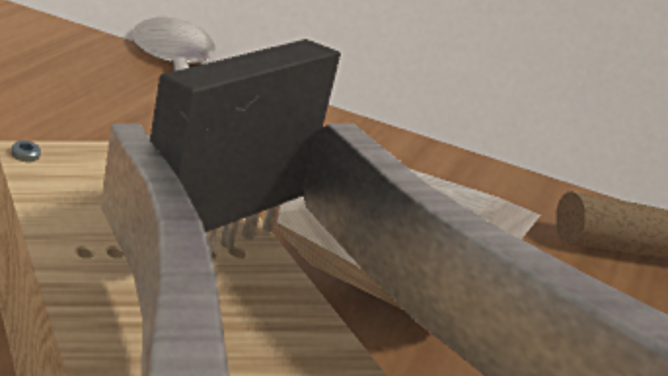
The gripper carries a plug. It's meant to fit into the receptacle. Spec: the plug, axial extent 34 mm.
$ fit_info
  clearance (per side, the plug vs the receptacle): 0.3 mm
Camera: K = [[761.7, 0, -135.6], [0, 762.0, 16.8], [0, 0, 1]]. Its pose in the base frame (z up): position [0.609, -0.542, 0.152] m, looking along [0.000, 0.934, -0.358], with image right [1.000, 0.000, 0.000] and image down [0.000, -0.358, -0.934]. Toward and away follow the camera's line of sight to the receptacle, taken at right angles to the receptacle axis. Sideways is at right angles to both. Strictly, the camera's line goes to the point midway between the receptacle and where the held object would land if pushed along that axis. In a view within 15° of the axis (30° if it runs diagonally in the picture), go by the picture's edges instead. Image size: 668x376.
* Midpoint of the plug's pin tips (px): (216, 249)
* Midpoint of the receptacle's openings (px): (161, 252)
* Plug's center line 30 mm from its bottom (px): (249, 85)
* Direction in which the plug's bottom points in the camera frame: [0.00, 0.93, 0.36]
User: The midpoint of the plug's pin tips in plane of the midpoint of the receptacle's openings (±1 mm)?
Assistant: Yes
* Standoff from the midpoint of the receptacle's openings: 0.7 mm
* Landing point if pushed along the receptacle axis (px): (215, 252)
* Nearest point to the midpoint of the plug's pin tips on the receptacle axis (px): (162, 248)
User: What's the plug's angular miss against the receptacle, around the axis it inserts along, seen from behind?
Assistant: 26 degrees counterclockwise
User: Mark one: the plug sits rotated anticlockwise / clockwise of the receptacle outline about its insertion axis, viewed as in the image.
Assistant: anticlockwise
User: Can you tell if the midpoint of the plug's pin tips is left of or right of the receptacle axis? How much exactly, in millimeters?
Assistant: Right, 7.9 mm
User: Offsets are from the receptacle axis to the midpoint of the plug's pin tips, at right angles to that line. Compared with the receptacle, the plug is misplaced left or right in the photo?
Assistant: Right
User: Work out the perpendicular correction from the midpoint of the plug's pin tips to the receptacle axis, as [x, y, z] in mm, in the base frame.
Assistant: [-8.9, 0.1, 0.0]
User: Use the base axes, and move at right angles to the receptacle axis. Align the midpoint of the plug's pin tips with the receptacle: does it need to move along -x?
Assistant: Yes
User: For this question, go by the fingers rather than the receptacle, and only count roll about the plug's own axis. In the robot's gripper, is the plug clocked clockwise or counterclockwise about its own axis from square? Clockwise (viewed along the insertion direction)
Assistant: Counterclockwise
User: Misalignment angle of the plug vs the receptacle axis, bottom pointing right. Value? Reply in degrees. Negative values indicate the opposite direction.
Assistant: 0
